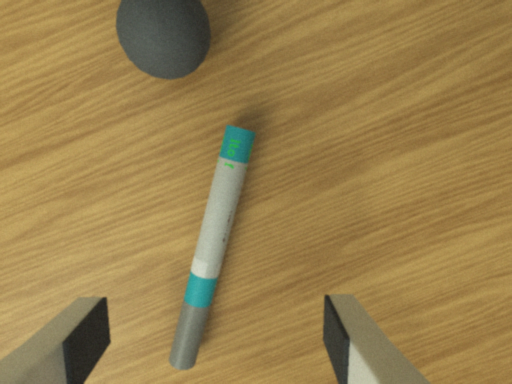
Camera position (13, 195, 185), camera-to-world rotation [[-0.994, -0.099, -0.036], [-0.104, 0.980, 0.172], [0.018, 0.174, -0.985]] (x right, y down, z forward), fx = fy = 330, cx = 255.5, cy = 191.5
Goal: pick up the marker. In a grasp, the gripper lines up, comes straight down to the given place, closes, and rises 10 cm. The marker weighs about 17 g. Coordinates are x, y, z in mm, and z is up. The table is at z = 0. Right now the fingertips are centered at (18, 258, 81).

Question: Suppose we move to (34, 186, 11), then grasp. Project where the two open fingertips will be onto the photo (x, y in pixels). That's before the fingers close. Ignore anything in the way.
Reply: (138, 111) and (281, 111)

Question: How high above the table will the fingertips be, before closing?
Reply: 11 mm

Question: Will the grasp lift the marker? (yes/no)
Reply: no

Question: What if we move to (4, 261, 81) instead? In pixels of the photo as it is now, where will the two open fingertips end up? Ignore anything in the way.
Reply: (148, 332) and (360, 329)

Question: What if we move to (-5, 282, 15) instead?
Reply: (199, 296) and (331, 294)

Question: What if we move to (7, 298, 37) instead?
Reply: (166, 347) and (314, 345)
